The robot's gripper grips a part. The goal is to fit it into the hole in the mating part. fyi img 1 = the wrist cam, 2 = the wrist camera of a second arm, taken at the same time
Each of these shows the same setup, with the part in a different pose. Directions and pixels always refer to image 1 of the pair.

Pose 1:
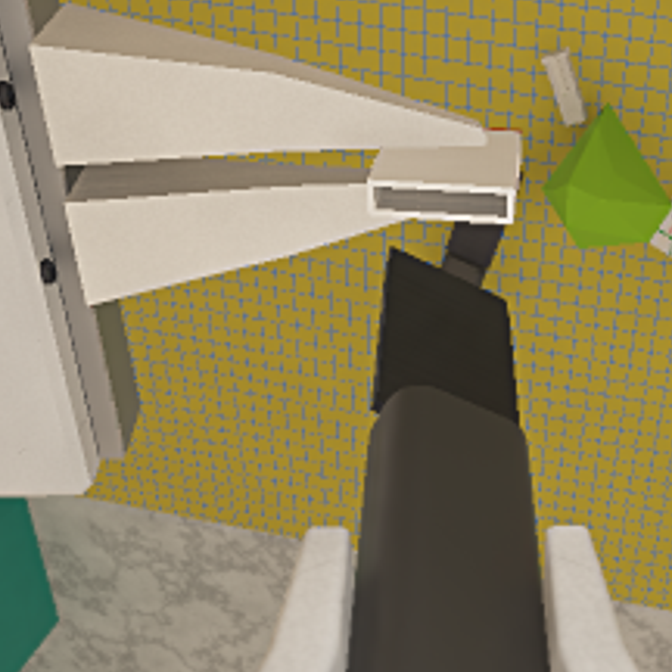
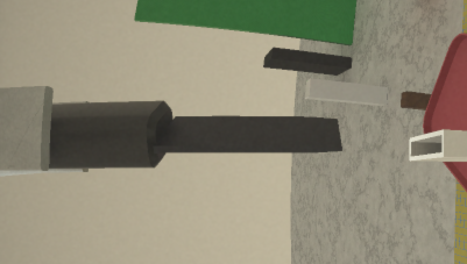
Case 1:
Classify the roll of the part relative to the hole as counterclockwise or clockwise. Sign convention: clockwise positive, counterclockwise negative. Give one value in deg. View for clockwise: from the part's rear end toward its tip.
27
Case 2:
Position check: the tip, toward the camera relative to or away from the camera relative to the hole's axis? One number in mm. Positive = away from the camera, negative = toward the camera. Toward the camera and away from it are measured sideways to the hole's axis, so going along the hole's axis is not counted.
2.3
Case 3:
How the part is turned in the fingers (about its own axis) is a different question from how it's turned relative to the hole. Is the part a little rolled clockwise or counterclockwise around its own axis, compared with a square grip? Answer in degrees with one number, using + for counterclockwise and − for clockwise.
-27
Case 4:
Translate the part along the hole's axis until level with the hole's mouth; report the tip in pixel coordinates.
(460, 219)
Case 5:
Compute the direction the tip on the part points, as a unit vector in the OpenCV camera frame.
[-0.08, -0.60, 0.80]

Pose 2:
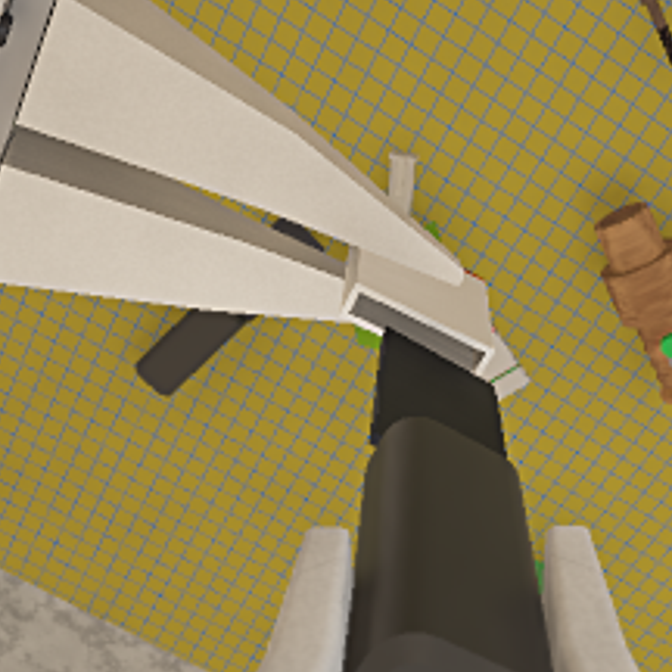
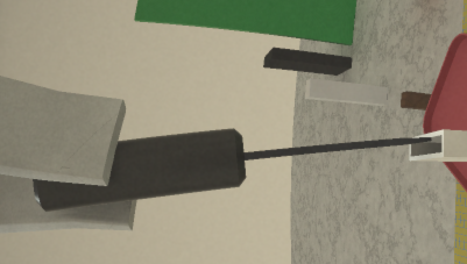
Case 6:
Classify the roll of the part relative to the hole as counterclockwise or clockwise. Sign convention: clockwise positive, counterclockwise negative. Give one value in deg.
2
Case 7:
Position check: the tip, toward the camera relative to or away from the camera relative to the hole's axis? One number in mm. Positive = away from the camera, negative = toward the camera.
4.4
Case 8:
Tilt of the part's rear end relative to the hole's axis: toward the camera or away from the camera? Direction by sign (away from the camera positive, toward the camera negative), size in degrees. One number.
-7
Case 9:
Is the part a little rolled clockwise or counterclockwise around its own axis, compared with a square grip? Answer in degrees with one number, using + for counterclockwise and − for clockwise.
-30
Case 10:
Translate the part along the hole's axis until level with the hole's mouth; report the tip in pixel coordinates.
(439, 355)
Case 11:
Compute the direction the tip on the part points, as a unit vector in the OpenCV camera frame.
[-0.10, -0.44, 0.89]
